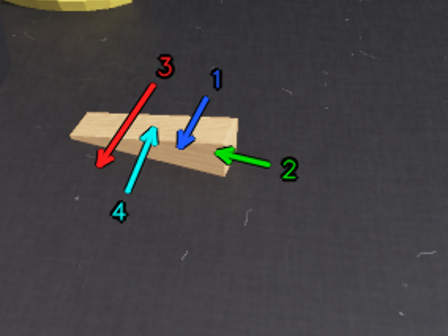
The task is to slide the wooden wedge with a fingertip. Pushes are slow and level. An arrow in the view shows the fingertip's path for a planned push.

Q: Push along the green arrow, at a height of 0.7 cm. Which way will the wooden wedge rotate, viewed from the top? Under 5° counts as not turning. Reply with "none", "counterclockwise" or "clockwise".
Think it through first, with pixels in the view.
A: The push goes from [268, 164] to [218, 152].
In the view, it goes mostly left.
The center of mass is at [171, 138].
The push's line passes through the center of mass.
Pushing left, through the center of mass, slides it with almost no turn.
Answer: none
